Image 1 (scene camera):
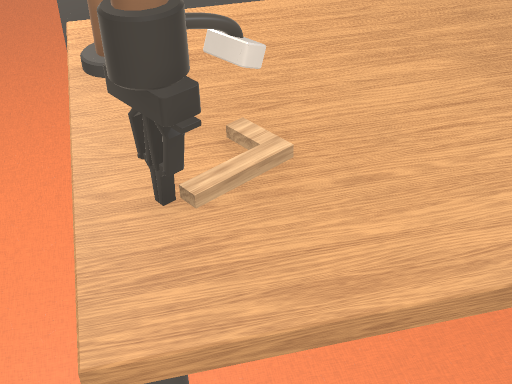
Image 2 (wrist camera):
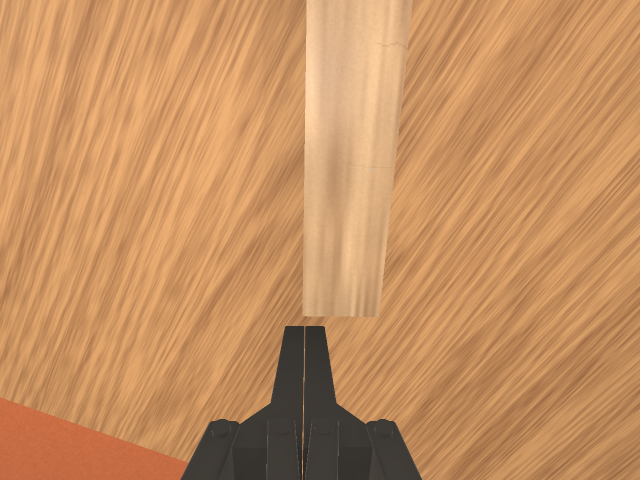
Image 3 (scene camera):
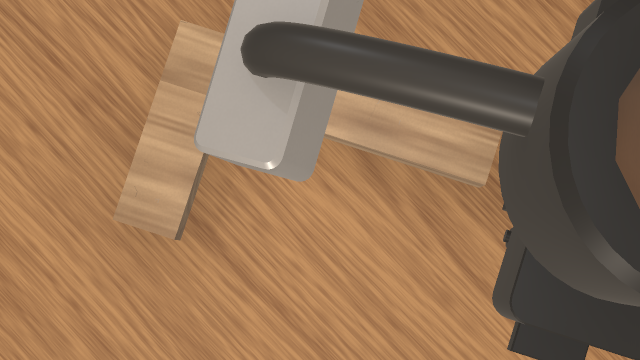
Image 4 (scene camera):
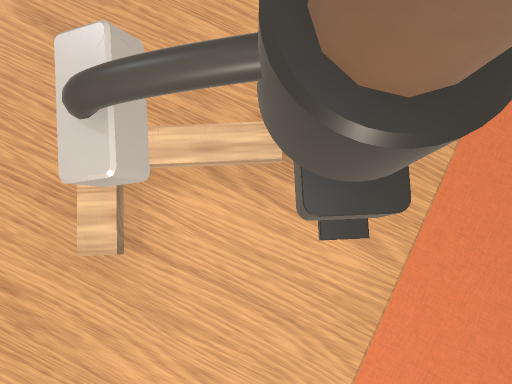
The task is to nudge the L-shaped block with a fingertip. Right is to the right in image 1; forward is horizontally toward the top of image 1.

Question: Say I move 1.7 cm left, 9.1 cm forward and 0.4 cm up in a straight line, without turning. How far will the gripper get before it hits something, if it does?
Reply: All the way
